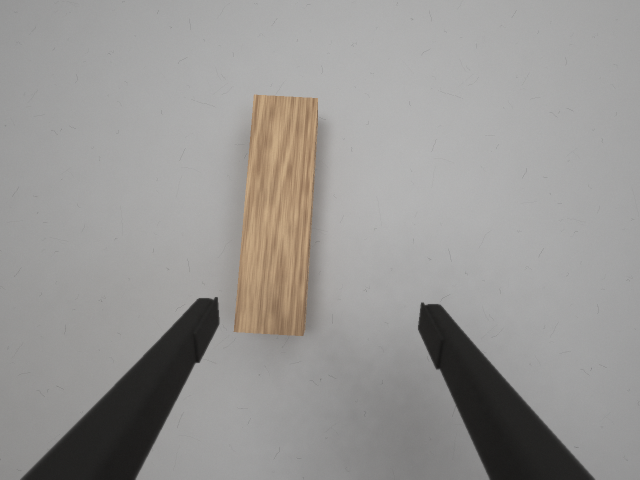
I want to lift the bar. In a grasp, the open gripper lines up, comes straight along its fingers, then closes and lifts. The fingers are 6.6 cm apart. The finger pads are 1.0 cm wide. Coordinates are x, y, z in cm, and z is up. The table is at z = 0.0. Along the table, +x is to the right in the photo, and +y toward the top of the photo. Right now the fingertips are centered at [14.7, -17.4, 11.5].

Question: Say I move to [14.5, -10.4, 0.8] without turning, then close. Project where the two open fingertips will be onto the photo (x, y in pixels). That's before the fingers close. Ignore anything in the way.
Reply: [264, 189] and [366, 192]

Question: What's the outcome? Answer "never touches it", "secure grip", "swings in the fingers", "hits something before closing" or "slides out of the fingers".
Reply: hits something before closing
